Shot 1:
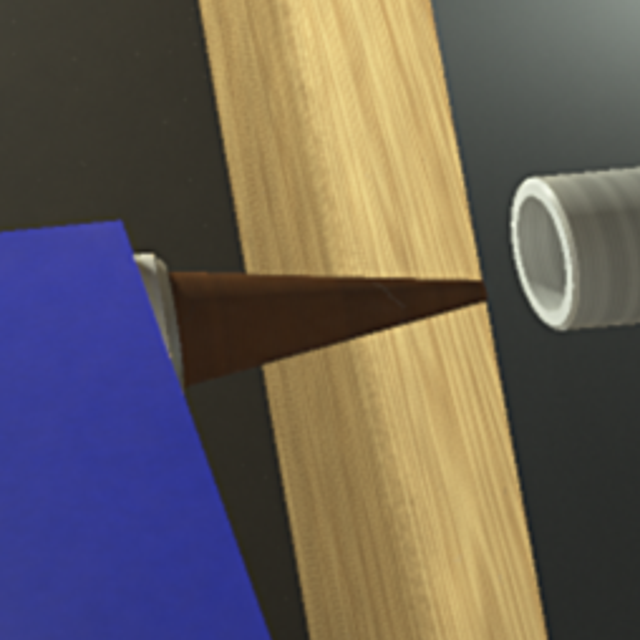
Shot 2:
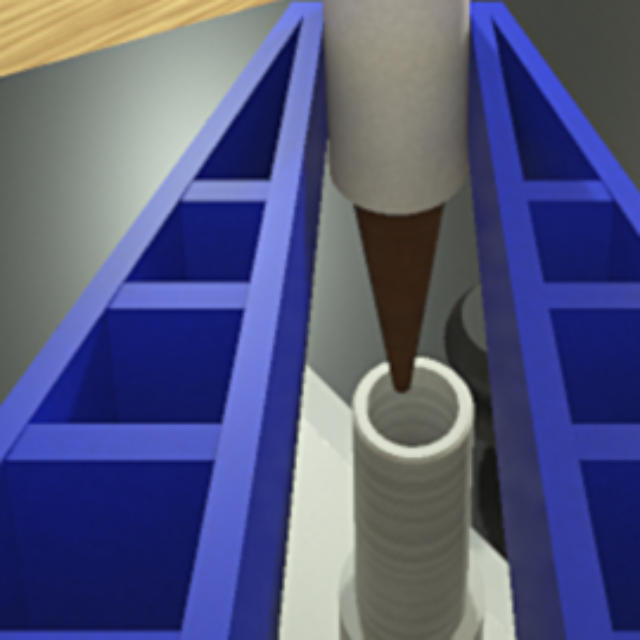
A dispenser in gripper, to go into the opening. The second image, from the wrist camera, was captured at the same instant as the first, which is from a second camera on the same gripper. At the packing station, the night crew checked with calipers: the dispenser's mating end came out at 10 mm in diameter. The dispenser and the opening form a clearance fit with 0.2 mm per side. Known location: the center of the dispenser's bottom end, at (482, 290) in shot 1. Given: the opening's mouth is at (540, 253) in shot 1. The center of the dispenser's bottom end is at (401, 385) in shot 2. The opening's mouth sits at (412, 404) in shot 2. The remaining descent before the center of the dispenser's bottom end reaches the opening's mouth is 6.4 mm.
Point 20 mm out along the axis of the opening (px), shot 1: (317, 274)
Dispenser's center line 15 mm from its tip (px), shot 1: (312, 312)
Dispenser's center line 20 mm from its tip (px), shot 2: (399, 233)
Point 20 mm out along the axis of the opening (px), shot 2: (413, 256)
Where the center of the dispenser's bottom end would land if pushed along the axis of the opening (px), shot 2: (401, 431)
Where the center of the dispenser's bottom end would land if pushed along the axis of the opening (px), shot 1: (556, 284)
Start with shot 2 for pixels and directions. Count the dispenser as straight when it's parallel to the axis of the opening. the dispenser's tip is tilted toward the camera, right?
no
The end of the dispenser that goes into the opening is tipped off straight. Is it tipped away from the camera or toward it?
away
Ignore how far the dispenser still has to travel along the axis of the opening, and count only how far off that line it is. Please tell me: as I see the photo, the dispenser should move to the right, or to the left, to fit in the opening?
To the right
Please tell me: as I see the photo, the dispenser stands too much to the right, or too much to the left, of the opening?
Too much to the left
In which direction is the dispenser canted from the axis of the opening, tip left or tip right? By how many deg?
Right, 0.7°
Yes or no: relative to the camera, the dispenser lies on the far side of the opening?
No
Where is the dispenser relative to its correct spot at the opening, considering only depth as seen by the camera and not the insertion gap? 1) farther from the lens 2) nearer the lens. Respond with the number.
2
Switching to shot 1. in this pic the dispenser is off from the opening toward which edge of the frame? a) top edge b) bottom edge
b
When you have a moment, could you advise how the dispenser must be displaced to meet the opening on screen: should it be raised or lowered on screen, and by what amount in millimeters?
Raised, 2.8 mm
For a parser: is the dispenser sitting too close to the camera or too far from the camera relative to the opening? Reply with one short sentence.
It is too close to the camera.
